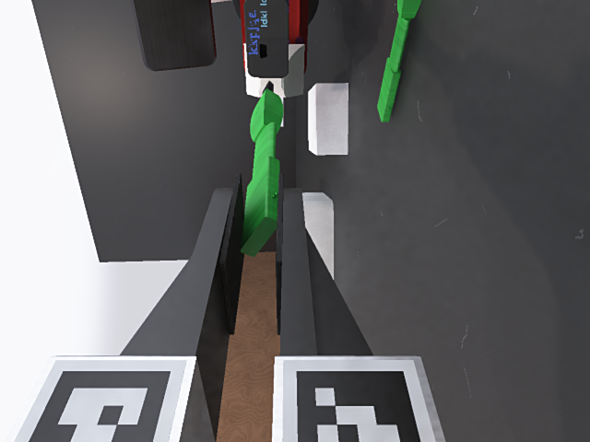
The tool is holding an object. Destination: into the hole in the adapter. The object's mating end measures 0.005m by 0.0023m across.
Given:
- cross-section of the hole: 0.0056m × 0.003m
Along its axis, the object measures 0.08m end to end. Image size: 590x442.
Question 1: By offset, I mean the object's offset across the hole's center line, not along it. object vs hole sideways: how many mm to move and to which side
3.9 mm, left
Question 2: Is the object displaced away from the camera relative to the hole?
Yes
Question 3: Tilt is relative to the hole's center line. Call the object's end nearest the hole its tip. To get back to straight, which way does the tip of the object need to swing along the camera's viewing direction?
Away from the camera
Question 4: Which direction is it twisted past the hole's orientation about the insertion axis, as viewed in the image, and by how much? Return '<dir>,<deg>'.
clockwise,30.9
